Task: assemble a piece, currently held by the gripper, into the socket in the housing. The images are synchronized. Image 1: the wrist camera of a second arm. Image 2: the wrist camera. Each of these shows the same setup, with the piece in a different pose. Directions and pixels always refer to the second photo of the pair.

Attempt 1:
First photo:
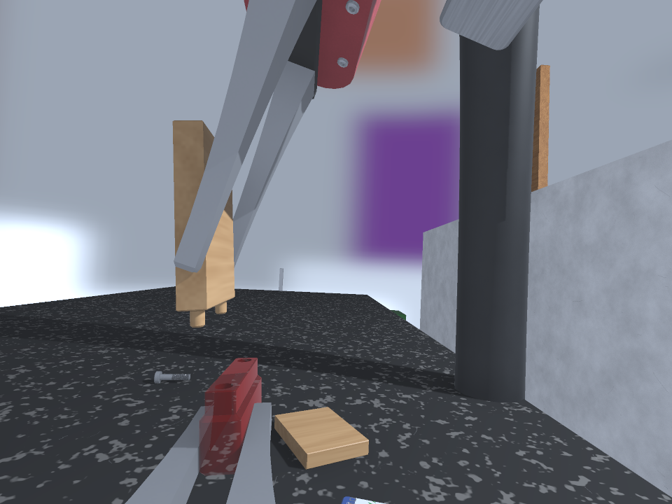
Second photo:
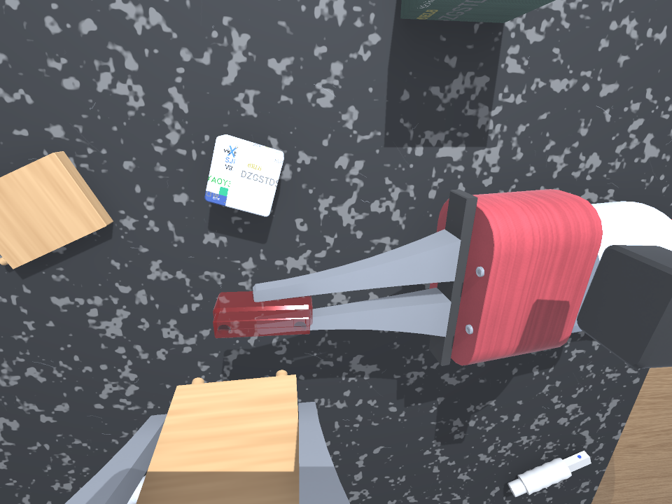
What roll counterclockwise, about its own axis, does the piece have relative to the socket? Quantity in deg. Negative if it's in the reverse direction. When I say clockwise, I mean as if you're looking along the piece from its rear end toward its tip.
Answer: +1
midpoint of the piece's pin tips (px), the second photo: (240, 377)
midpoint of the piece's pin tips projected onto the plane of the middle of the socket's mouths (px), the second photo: (245, 348)

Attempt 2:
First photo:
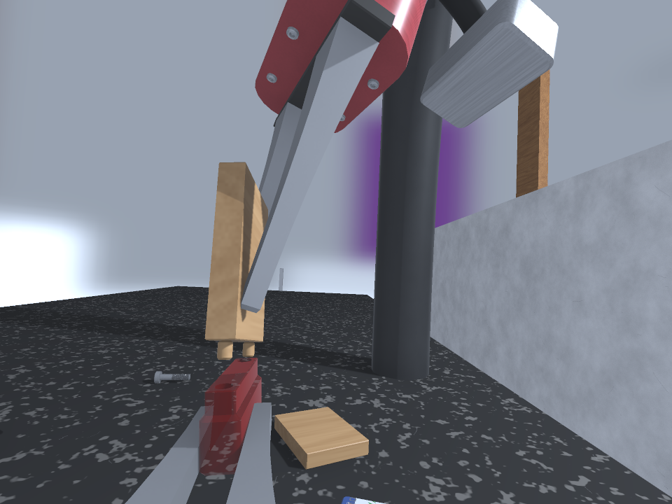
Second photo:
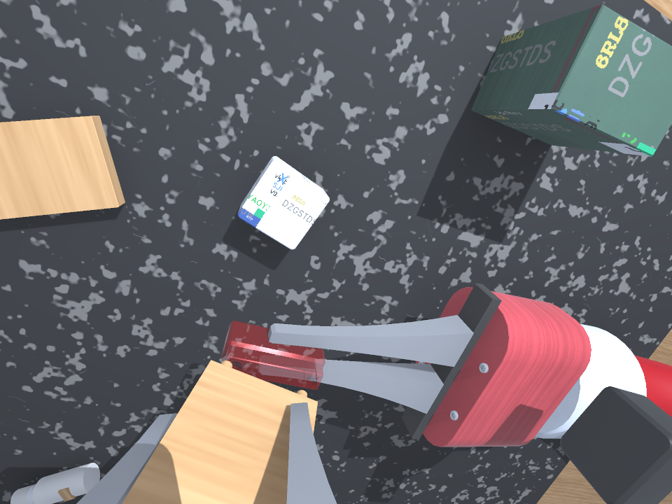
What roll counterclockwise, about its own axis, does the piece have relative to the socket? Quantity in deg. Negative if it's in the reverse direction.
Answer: -3
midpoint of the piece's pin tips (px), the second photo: (265, 379)
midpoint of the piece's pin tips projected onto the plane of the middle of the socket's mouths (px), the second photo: (265, 372)

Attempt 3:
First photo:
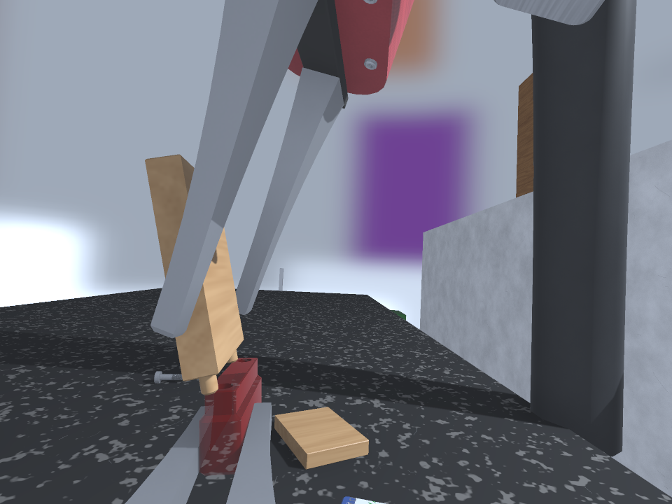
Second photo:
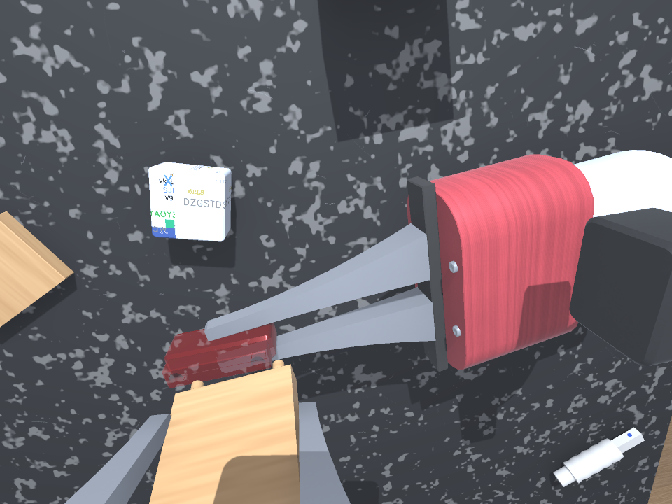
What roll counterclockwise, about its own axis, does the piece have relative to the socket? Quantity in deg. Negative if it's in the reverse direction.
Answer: +2
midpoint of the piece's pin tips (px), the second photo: (238, 372)
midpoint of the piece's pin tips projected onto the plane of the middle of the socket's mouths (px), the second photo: (238, 370)
